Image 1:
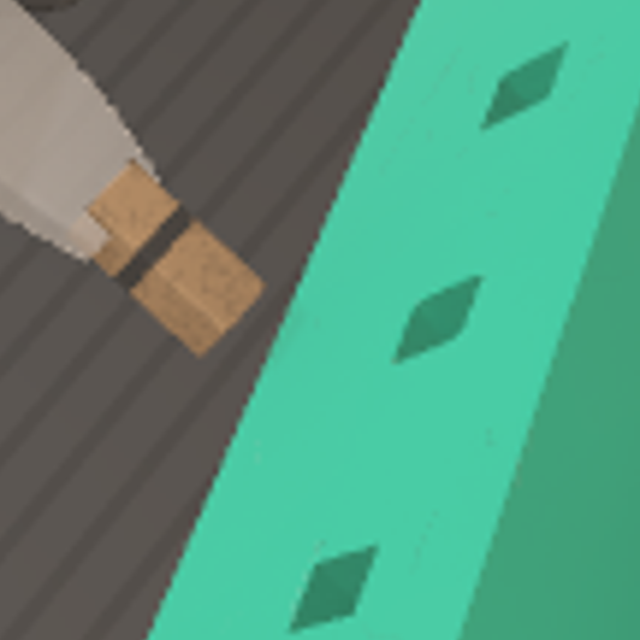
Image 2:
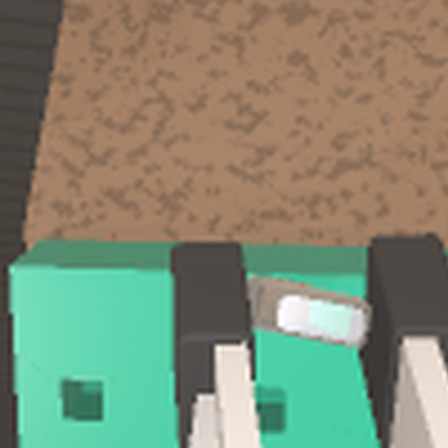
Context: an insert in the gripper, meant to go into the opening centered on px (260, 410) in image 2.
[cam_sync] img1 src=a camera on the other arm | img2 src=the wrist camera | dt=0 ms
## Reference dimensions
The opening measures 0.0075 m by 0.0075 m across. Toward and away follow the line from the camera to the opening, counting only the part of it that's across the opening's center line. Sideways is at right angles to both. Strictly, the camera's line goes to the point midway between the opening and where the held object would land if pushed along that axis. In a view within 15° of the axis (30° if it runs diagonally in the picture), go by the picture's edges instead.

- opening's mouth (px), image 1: (436, 317)
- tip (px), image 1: (232, 321)
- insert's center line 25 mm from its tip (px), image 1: (23, 127)
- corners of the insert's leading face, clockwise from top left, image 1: (238, 311), (269, 283), (227, 332), (197, 359)
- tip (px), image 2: (274, 300)
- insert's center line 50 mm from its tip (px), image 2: (318, 318)
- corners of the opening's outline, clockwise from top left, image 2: (236, 386), (285, 388), (285, 433), (237, 431)
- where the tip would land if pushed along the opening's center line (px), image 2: (279, 288)
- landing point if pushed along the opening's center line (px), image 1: (279, 365)

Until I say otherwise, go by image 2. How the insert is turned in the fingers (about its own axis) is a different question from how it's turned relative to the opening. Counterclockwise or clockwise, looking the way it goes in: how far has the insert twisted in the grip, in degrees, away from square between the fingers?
clockwise, 13 degrees

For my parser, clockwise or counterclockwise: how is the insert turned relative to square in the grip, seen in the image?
clockwise

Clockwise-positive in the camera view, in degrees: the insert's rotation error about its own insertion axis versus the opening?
11°

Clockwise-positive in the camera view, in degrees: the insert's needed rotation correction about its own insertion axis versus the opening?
-11°

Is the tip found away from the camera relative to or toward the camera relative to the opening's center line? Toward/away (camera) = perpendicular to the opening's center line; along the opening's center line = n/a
toward

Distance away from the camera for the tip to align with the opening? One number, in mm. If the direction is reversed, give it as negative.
+19.6

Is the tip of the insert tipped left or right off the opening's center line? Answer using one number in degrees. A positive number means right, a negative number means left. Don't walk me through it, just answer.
-7

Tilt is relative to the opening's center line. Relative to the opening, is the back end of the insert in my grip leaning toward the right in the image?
Yes

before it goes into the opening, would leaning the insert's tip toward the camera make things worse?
no

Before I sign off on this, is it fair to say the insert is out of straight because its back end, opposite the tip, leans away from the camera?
No

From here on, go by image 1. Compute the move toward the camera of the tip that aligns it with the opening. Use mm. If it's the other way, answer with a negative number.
+15.9

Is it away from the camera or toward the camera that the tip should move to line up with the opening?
toward
